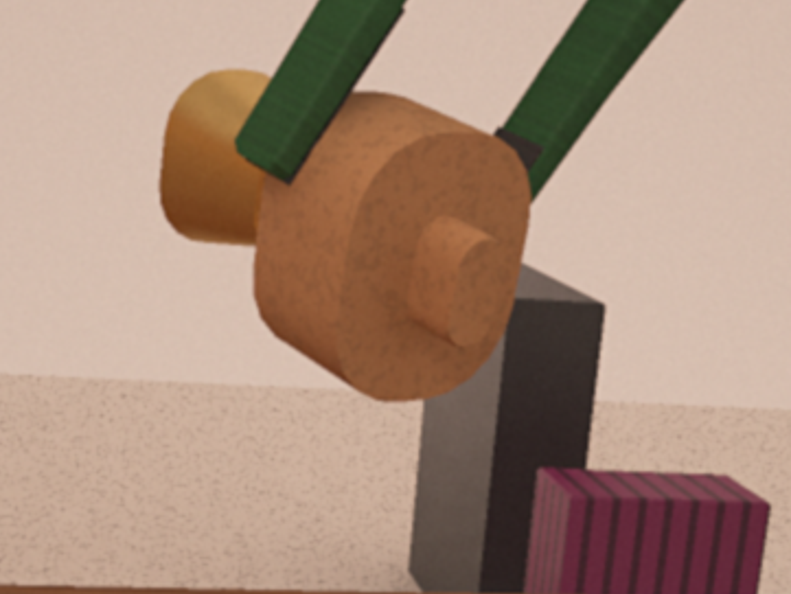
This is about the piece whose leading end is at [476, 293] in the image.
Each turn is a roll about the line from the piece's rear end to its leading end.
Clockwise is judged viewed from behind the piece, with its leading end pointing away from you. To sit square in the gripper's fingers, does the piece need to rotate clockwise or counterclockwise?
Counterclockwise
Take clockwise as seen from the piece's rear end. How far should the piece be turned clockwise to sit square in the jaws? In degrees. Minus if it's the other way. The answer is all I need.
-31.6
